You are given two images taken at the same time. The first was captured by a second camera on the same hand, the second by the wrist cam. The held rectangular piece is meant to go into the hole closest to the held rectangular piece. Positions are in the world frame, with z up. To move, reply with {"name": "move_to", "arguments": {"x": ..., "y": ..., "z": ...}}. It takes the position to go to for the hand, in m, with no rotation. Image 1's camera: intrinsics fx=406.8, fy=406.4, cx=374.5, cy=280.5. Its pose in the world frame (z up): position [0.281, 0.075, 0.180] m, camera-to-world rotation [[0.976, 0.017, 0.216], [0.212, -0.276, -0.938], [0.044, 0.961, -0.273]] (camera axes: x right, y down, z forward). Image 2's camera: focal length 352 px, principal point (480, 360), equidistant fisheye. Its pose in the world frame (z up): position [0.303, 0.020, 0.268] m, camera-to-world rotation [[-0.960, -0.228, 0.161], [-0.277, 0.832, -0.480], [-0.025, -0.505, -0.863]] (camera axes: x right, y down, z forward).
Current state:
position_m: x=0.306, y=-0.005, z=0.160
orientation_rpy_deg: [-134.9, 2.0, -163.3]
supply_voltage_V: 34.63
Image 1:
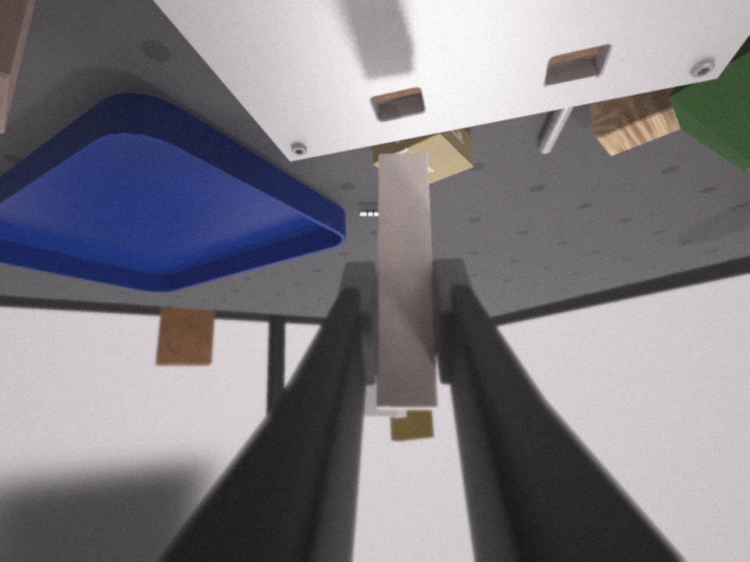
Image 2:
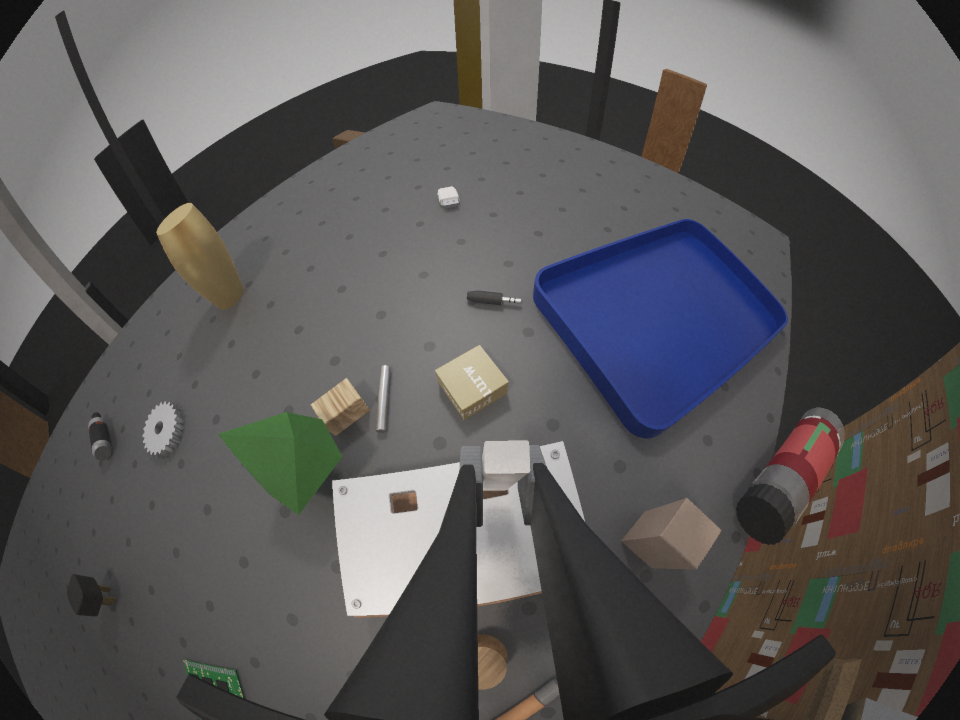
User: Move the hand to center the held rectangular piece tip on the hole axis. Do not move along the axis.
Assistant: {"name": "move_to", "arguments": {"x": 0.306, "y": -0.005, "z": 0.160}}
